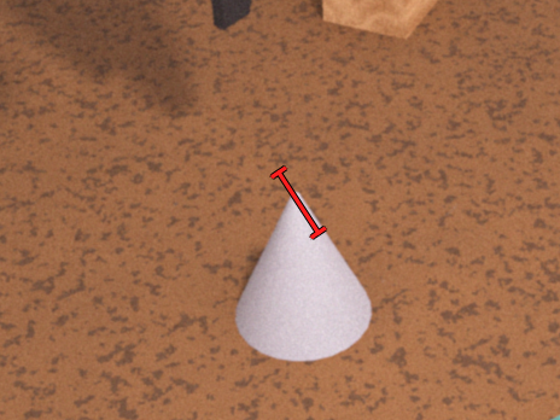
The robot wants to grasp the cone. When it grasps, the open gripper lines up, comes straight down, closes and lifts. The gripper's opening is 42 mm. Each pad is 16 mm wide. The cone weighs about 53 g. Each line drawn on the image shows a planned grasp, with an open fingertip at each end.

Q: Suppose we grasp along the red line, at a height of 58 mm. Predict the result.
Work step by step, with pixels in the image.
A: Open fingertips: (278, 172) and (318, 232)
Way in: clear.
The fingers overlap it by 5 mm from their tips.
Width at the pads: 6 mm
Once gripped, the pads press on it about 25° from head-on.
Weight: about 53 g
Center of mass: (301, 282), 0 mm horizontally from the middle of where it's gripped
The pads can hold that.
Answer: It's held firmly, and lifts cleanly.
